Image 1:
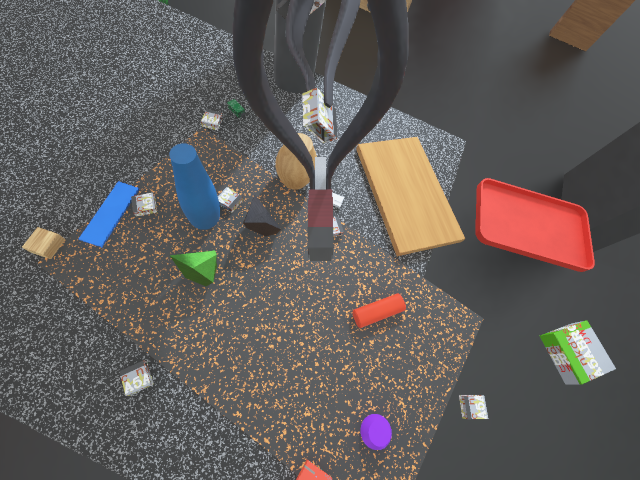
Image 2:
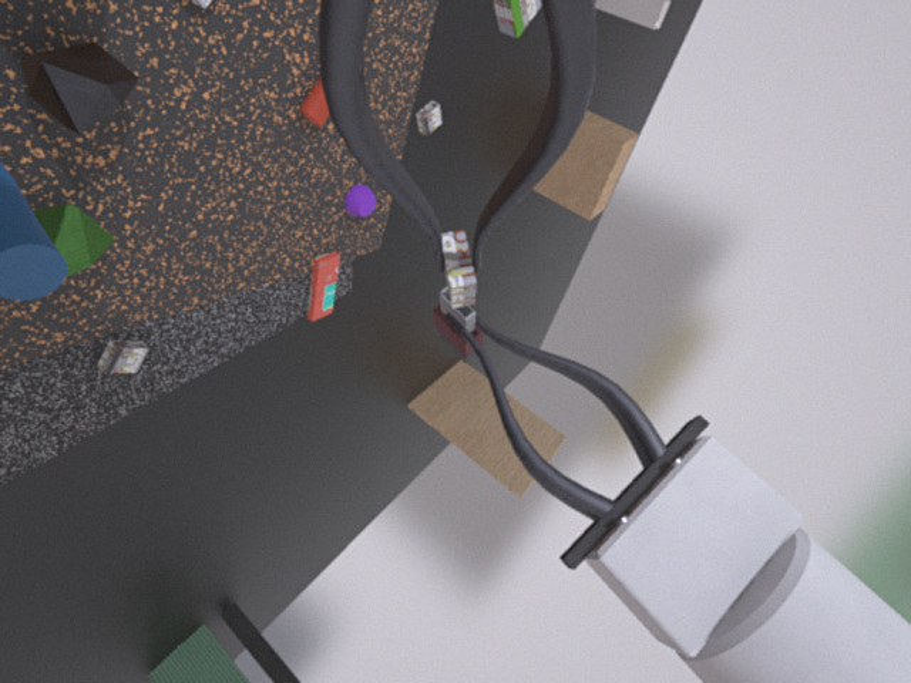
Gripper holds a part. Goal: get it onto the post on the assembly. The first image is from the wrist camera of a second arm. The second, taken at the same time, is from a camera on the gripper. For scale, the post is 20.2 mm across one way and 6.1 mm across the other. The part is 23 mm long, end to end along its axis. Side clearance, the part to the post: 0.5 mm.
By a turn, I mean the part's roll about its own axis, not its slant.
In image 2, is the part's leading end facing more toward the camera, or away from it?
Away

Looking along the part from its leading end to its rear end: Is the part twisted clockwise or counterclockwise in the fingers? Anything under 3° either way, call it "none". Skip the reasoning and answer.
Clockwise
